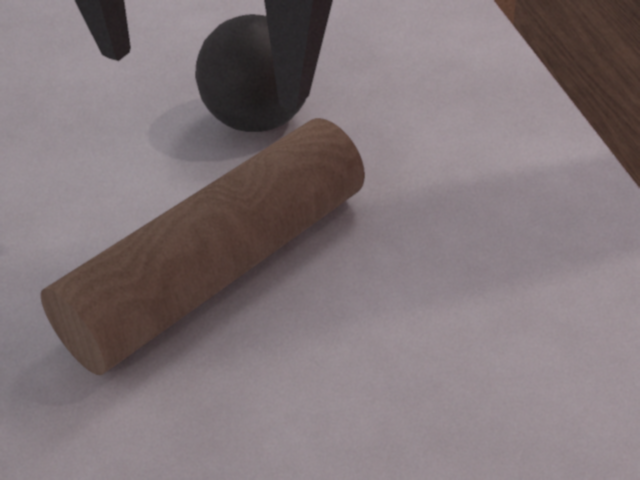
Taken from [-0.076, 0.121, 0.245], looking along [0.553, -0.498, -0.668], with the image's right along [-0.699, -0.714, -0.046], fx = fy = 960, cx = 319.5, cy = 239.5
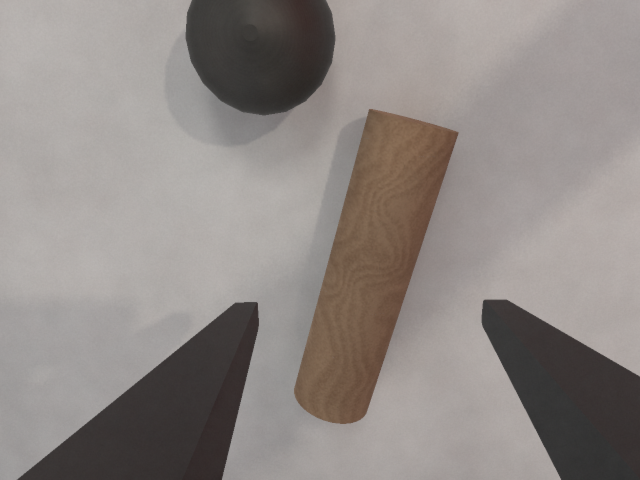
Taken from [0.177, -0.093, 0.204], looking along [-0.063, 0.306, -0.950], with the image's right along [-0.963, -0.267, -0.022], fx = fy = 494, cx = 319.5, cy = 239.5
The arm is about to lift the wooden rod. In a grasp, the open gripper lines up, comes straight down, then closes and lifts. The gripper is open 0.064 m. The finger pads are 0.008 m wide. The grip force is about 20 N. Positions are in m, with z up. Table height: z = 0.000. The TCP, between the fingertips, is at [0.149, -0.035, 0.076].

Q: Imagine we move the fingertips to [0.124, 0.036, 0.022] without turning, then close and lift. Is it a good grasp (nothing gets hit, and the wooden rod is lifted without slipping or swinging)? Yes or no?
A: No

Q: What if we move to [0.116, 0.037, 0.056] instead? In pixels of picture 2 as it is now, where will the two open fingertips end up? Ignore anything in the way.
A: [306, 477] and [478, 477]

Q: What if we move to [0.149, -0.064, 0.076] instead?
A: [283, 218] and [522, 214]

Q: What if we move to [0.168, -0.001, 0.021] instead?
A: [212, 311] and [368, 309]
